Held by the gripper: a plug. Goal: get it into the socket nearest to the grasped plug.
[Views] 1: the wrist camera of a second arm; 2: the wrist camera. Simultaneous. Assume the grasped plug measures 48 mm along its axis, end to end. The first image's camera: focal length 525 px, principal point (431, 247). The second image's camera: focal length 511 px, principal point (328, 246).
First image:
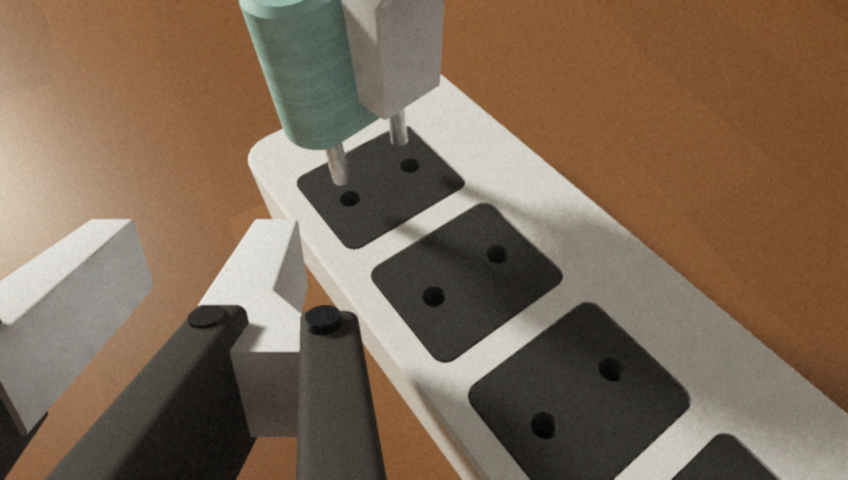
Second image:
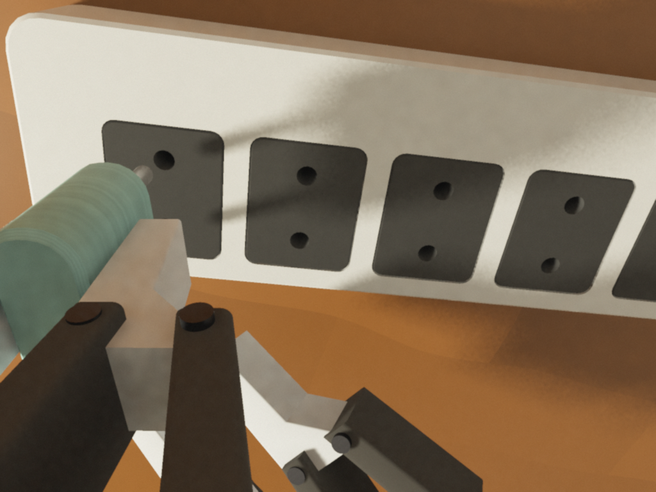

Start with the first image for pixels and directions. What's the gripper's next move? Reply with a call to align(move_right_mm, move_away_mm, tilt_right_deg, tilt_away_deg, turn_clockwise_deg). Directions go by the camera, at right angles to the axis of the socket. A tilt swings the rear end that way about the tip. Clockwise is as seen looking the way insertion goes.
align(1.5, -0.9, 2, -3, 7)
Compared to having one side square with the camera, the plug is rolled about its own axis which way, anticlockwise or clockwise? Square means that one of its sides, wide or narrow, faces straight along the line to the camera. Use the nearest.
Anticlockwise
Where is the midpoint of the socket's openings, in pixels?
(380, 181)
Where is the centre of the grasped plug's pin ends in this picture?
(371, 160)
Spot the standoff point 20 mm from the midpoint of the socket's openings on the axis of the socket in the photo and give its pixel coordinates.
(372, 124)
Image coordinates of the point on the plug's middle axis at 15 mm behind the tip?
(362, 112)
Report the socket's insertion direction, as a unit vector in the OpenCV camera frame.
[0.01, 0.56, 0.83]
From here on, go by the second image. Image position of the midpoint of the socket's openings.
(165, 194)
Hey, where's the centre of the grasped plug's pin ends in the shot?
(151, 209)
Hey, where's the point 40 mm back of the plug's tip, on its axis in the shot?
(75, 303)
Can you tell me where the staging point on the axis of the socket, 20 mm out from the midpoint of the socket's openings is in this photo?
(142, 231)
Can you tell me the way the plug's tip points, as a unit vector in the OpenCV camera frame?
[0.04, -0.48, 0.87]
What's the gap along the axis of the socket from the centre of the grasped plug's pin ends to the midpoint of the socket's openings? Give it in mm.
7.2 mm
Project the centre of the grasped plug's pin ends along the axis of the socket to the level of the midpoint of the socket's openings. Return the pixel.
(159, 197)
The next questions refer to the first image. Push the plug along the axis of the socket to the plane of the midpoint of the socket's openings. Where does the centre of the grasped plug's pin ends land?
(374, 179)
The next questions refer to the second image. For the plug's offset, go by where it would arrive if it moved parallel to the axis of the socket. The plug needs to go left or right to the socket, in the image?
Right
